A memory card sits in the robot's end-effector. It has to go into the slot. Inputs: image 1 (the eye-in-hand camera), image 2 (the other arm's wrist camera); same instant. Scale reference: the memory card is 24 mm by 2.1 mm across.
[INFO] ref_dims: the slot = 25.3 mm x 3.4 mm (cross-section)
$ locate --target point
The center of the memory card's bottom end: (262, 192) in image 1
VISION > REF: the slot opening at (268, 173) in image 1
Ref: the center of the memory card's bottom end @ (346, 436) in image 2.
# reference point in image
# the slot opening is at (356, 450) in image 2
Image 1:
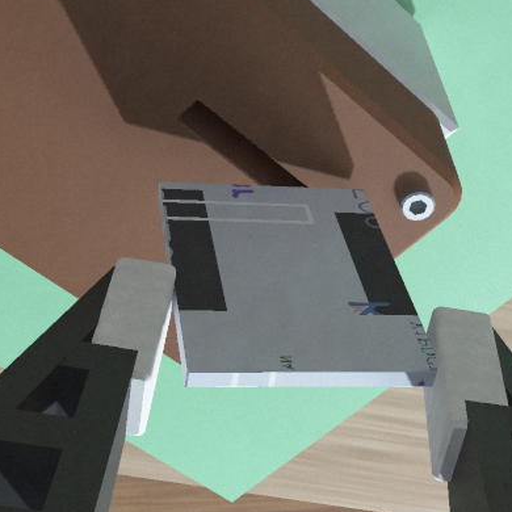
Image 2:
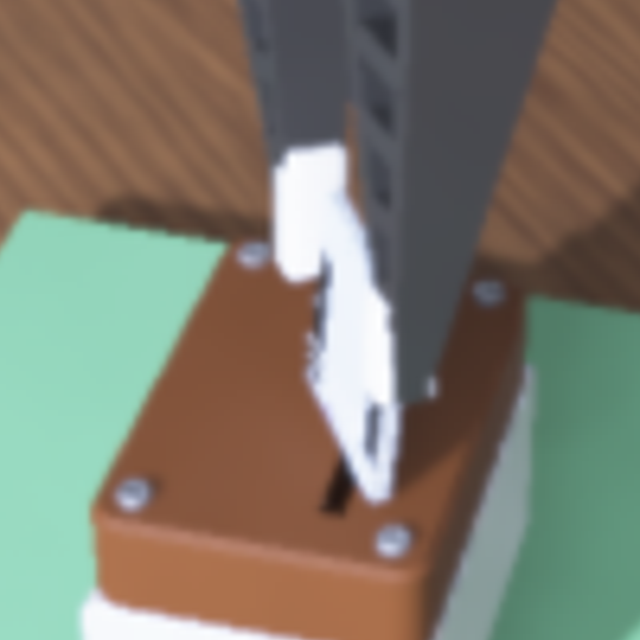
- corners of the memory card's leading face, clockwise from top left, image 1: (159, 180), (363, 188), (359, 203), (157, 196)
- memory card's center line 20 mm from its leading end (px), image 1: (293, 298)
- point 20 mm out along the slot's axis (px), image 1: (278, 283)
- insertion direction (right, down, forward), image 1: [-0.07, -0.57, 0.82]
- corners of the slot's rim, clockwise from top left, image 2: (369, 388), (394, 392), (343, 516), (317, 511)
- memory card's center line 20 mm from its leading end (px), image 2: (359, 323)
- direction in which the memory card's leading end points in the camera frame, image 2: [-0.14, 0.69, 0.71]
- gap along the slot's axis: 2.3 mm
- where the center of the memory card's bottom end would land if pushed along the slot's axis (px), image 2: (346, 449)
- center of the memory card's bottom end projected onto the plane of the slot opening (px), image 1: (261, 181)

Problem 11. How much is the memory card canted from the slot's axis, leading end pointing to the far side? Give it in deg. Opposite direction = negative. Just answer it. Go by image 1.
1.8

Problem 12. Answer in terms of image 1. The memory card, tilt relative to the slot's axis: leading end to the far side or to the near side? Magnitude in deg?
far side, 1.8°

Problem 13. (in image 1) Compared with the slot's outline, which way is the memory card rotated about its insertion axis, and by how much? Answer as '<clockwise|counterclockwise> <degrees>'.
counterclockwise 35.8

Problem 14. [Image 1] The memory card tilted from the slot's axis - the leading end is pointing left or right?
left

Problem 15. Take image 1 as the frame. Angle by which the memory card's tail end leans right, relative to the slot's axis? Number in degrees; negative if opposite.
6.3

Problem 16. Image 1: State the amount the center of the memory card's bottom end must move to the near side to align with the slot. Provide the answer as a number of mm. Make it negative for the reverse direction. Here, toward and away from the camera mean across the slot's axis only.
1.0
